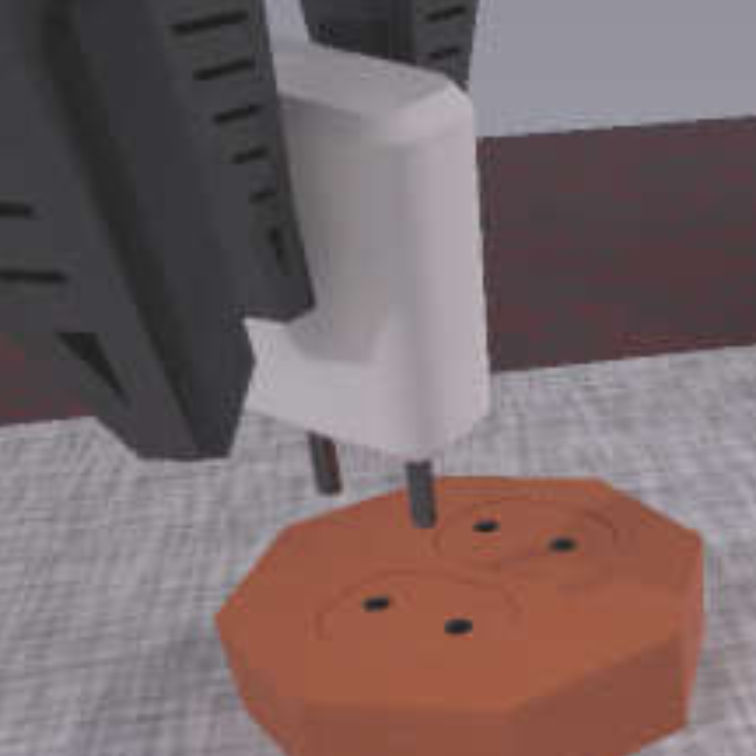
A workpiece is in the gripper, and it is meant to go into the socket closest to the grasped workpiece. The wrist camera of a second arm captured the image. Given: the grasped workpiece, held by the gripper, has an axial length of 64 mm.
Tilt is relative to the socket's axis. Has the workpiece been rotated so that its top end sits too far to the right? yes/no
yes
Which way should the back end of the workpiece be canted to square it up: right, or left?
It should be canted left.
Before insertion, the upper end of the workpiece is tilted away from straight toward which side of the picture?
Right
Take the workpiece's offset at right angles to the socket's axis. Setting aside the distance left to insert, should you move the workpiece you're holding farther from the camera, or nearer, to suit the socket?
Farther
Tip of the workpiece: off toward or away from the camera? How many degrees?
Away, 8.5°
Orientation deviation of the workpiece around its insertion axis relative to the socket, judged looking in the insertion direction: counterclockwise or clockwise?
counterclockwise
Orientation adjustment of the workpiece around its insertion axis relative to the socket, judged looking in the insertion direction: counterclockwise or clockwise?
clockwise
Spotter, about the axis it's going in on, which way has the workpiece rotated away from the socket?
Counterclockwise
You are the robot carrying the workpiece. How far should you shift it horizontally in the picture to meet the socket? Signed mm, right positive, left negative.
+2.9 mm
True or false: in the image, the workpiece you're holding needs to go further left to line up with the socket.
False
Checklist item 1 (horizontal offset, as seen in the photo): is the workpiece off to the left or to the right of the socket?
Left
